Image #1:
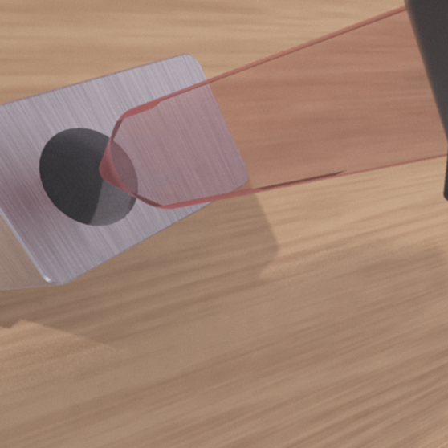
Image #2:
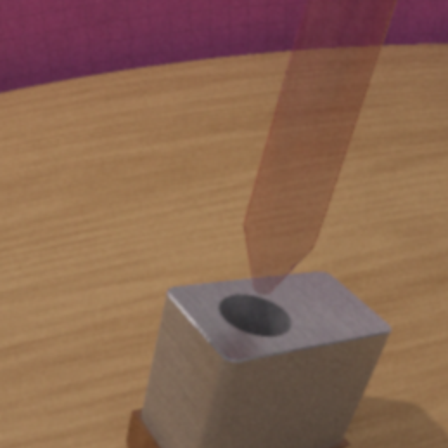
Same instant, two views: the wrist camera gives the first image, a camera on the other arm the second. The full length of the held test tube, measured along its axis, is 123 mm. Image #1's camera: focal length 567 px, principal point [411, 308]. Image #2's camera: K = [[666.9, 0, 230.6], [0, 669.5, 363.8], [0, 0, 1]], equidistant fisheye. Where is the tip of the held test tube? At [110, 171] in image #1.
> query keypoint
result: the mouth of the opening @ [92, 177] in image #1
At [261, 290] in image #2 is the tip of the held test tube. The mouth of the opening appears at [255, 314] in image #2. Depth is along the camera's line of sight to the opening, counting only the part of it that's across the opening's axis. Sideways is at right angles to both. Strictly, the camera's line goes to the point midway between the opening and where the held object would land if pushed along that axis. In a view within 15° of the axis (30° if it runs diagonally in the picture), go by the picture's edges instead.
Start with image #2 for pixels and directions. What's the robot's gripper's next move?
It's lined up and straight, so guide it straight in.
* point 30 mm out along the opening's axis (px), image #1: [157, 159]
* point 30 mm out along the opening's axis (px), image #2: [278, 238]
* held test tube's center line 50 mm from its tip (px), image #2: [304, 152]
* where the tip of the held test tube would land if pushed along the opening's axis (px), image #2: [254, 314]
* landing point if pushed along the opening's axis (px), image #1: [90, 177]

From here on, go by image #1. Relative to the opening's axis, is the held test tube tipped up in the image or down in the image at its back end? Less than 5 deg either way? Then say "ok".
ok

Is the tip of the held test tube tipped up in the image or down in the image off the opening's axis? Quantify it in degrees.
0 deg
